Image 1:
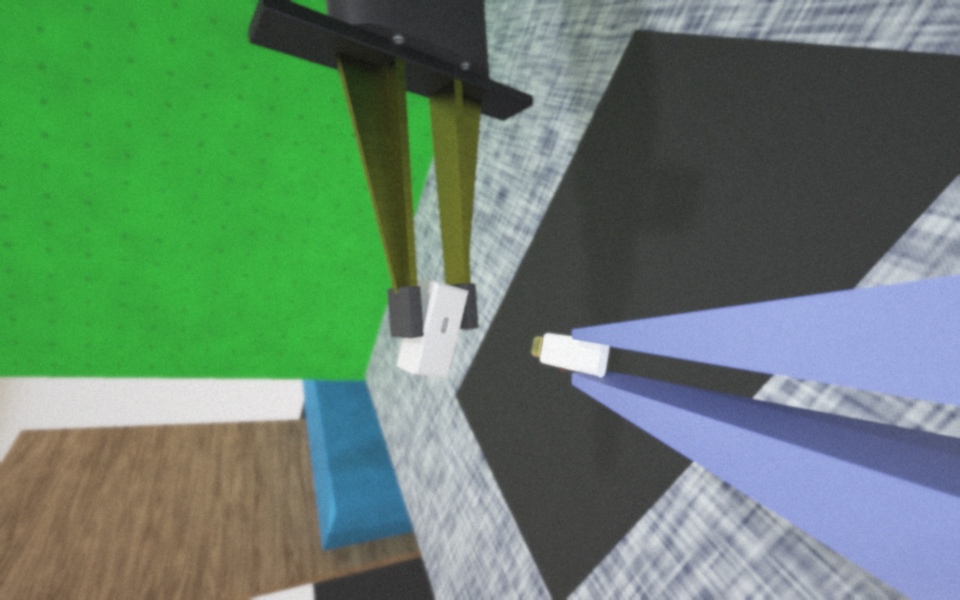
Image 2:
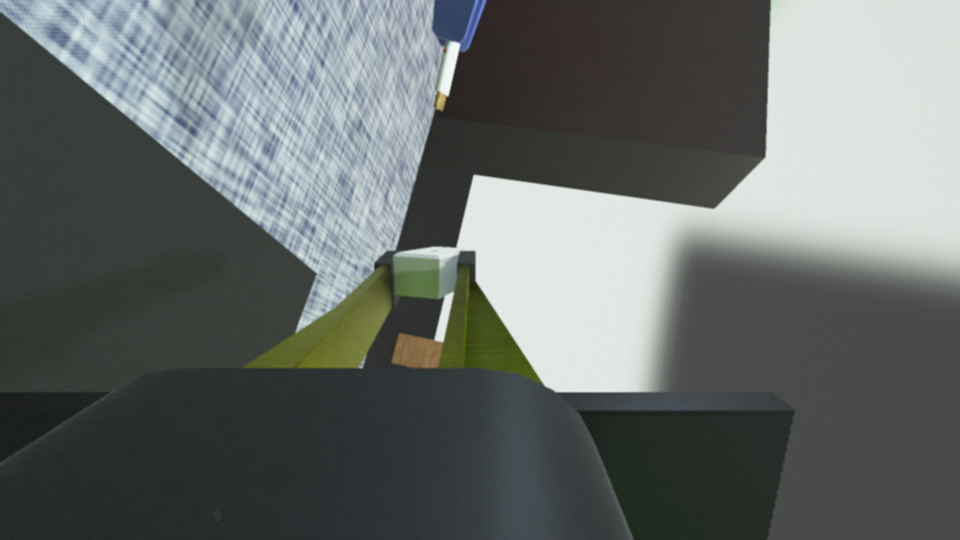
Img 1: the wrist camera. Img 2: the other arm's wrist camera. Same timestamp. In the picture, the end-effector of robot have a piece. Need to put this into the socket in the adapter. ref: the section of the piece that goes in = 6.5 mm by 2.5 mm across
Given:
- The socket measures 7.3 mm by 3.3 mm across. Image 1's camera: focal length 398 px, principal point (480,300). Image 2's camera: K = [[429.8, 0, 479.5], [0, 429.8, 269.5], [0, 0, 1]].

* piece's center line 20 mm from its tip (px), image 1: (574,353)
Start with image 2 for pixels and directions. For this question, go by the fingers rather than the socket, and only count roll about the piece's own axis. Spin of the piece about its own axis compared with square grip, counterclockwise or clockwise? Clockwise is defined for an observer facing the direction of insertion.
clockwise
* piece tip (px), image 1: (535,346)
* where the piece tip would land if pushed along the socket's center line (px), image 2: (434,251)
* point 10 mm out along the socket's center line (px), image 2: (433,226)
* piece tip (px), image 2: (437,109)
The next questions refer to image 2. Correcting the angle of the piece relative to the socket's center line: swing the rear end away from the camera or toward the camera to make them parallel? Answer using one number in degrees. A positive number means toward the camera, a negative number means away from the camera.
-8
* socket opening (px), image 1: (445,325)
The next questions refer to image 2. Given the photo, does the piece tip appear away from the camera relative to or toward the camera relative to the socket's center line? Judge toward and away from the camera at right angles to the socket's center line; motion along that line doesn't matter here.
toward
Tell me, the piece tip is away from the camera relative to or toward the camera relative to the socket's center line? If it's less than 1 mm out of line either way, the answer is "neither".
toward
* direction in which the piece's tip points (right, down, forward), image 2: [-0.25, 0.94, 0.24]
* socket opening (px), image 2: (433,250)
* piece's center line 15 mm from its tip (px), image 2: (447,68)
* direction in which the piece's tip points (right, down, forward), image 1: [-0.43, 0.00, 0.90]
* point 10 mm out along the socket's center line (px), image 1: (458,329)
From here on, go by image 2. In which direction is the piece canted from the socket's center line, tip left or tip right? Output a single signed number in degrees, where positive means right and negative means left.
-12
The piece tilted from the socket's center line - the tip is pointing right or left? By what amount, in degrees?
12 degrees left
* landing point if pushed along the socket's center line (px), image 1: (444,321)
